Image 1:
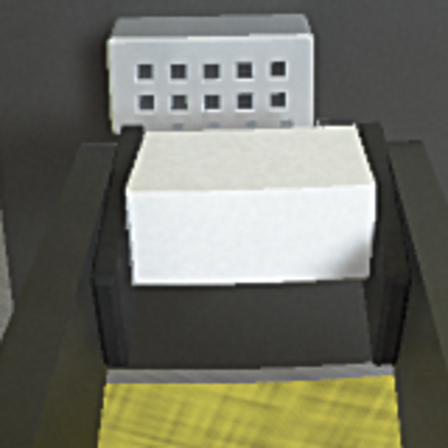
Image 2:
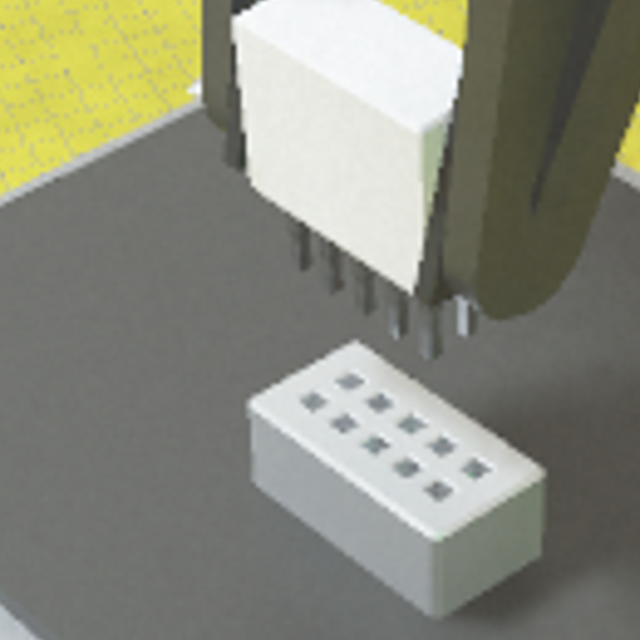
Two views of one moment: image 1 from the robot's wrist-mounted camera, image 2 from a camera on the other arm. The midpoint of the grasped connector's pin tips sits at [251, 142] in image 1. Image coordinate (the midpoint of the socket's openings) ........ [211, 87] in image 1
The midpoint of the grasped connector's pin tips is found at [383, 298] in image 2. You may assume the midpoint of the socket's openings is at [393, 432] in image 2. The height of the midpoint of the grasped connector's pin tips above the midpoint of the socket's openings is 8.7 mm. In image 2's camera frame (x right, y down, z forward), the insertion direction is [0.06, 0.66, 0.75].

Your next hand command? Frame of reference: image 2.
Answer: Swing the grasped connector's tail end 4° away from the viewer, pivoting on its leading end. Move the grasped connector 0.5 mm to the right and 4.6 mm toward the viewer. Then push it straight in.

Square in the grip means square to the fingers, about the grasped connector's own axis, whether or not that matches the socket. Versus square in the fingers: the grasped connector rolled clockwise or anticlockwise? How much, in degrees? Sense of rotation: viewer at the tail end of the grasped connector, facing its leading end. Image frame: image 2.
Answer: anticlockwise, 2°

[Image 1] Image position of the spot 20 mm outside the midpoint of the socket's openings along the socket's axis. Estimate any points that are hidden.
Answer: [210, 169]

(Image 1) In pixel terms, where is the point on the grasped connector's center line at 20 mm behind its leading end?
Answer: [251, 232]

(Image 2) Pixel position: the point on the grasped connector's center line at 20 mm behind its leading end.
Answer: [369, 61]

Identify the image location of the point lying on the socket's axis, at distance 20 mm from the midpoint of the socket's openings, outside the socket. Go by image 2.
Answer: [388, 201]

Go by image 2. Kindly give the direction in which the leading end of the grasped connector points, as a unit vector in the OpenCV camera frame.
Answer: [0.09, 0.61, 0.79]

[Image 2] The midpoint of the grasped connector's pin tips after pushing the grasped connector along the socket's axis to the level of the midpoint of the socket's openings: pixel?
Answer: [386, 393]

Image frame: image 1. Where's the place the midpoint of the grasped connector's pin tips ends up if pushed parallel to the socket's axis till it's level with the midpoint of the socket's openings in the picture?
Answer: [248, 109]

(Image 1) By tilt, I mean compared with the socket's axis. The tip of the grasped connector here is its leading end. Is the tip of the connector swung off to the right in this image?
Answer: Yes.

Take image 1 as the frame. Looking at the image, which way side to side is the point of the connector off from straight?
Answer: Right

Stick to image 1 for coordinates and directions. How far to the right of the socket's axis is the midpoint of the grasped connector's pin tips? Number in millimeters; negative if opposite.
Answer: 3.8

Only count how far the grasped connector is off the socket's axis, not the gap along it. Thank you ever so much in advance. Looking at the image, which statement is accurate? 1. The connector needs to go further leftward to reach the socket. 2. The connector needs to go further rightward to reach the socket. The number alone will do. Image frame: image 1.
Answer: 1
